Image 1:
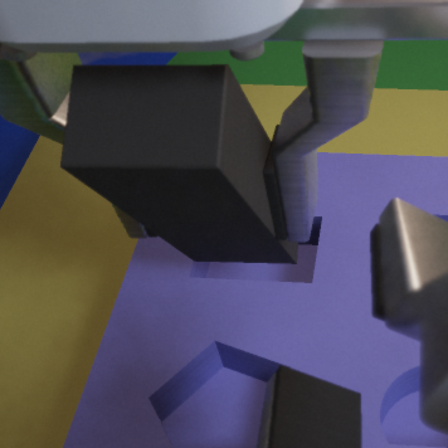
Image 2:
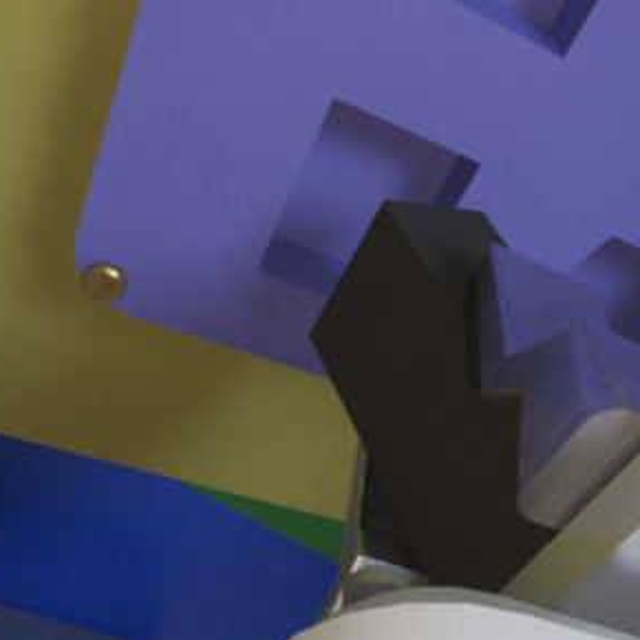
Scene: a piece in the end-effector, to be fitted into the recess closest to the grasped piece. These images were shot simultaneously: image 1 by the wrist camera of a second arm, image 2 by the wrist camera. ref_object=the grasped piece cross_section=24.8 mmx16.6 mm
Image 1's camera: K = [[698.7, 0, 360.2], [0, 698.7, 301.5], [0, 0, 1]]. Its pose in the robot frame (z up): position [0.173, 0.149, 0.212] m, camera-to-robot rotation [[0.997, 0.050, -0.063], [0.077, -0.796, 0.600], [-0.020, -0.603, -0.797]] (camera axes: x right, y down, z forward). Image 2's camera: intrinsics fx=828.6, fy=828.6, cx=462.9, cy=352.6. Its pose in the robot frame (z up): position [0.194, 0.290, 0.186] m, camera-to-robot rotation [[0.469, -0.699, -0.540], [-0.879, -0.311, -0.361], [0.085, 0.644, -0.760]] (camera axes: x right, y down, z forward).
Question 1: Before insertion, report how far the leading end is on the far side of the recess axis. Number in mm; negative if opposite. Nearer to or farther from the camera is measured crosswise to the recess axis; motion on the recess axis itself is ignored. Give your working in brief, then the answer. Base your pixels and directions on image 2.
Image 2: leading end at (393, 272), recess at (365, 219)
Image 1: leading end at (248, 229), recess at (257, 245)
Let g be the gap along the axis, d the offset away from image 2's camera, and s the offset to the right in image 2
s ≈ 3.9 mm
In image 2 it looks 7.2 mm out along the axis: 0.51 g + 0.86 d - 0.03 s = 7.2
In image 1 it looks 4.4 mm out along the axis: 0.68 g - 0.09 d - 0.73 s = 4.4
Solving: g = 10.9 mm, d = 2.0 mm
Answer: +2.0
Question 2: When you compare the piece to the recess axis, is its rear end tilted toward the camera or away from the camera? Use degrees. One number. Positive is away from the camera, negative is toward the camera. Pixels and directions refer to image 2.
+15
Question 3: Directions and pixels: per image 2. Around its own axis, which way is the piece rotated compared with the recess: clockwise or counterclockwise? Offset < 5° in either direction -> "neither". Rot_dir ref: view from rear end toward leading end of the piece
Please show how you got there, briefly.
Across its leading end, its midline runs from (357, 333) to (434, 203)
Matched to the recess, that would run from (357, 333) to (434, 203)
So it's rolled about 0°
Answer: neither
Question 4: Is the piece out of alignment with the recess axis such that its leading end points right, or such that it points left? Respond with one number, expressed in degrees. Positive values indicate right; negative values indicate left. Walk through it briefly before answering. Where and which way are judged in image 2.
Leading end at (393, 272)
30 mm back along its center line: (496, 445)
If it were straight, that would be at (399, 426)
The difference has a component of 101.8 px right
At about 8.59 px/mm, that's 101.8 / 8.59 = 11.9 mm
Its rear end leans asin(11.9 / 30) = 23° that way, so its leading end points left
Answer: -23
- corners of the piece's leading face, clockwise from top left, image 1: (200, 194), (301, 196), (297, 264), (194, 261)
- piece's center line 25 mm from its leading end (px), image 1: (216, 194)
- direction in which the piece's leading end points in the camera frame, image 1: [0.10, 0.18, 0.98]
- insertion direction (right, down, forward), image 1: [0.02, 0.60, 0.80]
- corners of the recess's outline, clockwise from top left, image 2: (333, 96), (481, 163), (390, 319), (256, 271)
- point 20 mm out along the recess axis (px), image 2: (364, 300)
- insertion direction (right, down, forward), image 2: [-0.08, -0.64, 0.76]
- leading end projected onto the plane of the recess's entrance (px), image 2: (392, 230)
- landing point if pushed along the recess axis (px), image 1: (254, 258)
